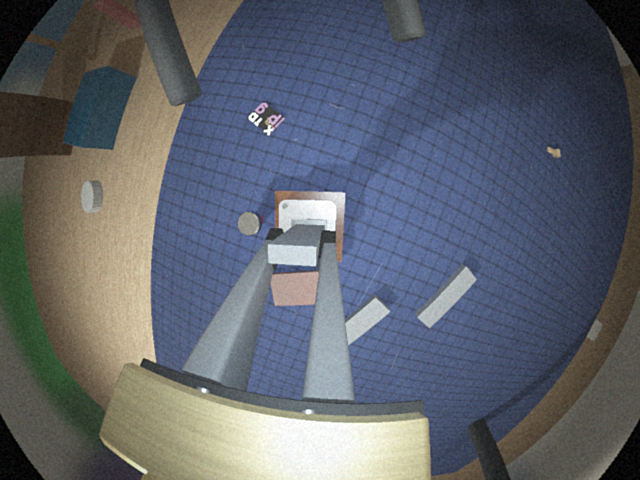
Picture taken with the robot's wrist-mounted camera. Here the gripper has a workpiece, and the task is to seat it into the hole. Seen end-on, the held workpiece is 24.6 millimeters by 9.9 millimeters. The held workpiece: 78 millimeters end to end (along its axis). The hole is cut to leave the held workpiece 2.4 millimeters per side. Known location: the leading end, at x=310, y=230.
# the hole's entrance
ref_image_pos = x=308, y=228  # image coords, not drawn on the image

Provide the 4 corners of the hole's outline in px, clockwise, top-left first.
x=292, y=219, x=326, y=220, x=325, y=237, x=292, y=235
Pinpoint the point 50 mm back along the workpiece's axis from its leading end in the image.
x=300, y=243
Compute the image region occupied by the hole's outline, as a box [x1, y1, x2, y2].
[292, 219, 326, 237]
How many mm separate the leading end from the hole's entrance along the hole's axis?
Can't tell exactly when looking along the axis: roughly 0 to 19 mm. A look from the side would help.
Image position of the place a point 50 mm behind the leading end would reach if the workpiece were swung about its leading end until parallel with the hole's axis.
x=300, y=243
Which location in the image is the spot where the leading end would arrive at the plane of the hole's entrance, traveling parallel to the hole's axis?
x=311, y=228
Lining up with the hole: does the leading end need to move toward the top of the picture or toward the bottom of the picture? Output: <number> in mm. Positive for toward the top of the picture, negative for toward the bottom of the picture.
+0.4
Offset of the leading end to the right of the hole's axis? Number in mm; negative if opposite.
+2.1
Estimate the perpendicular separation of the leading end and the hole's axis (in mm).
2.1 mm
